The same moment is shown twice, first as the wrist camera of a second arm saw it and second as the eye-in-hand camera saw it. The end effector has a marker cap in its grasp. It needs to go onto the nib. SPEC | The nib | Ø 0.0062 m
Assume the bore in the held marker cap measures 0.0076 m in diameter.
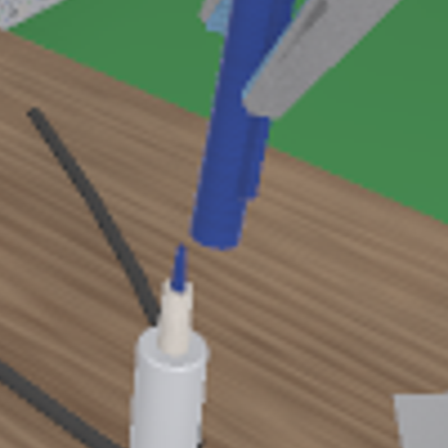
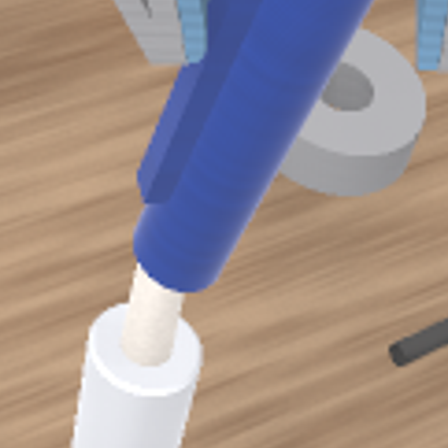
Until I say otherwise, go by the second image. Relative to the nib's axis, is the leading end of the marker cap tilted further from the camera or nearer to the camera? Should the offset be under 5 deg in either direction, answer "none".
further
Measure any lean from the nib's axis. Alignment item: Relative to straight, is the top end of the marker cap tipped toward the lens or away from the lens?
The top end is tipped 7° toward the lens.
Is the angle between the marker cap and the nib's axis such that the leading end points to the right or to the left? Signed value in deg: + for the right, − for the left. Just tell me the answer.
-8
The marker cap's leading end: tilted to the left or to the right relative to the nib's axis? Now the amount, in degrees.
left, 8 deg
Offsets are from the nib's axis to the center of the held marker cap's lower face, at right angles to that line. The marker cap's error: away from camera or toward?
Toward the camera.
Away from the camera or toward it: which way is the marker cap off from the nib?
toward
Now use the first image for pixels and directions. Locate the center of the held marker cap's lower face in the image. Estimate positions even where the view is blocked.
[214, 238]
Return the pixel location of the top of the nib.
[182, 247]
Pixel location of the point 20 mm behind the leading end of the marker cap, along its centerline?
[232, 141]
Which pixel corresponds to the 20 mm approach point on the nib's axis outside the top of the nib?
[190, 158]
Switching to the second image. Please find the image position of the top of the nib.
[175, 209]
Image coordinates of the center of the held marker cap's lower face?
[177, 251]
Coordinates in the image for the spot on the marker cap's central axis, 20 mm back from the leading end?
[236, 134]
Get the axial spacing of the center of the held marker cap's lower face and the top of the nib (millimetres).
1.0 mm
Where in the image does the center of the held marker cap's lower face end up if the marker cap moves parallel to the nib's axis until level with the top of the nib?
[176, 258]
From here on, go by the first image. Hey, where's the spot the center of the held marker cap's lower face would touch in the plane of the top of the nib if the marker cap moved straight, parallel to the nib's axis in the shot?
[213, 242]
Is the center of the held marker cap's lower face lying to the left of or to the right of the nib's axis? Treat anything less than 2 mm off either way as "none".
right
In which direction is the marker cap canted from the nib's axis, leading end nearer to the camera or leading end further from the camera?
nearer
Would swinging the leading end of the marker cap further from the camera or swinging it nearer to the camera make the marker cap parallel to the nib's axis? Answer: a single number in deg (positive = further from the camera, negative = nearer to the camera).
10
